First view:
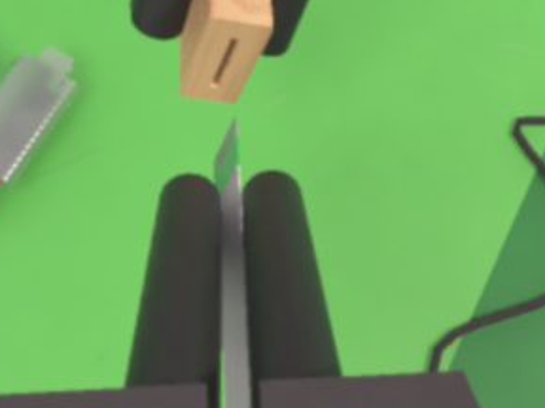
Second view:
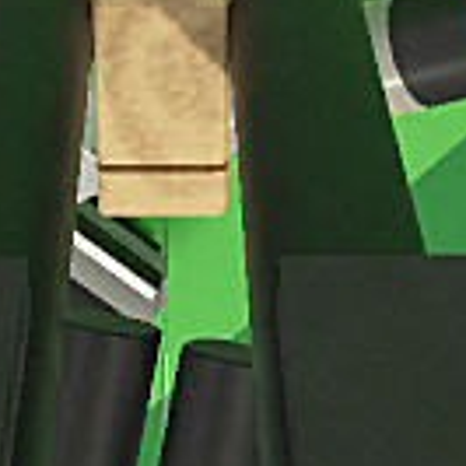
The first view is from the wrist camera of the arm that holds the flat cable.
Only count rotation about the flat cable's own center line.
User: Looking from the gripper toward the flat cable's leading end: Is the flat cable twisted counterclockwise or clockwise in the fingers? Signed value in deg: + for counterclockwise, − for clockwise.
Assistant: -18
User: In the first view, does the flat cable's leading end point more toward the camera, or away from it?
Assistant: Away
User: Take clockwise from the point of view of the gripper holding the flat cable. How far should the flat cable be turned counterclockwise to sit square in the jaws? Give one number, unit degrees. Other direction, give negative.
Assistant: 18
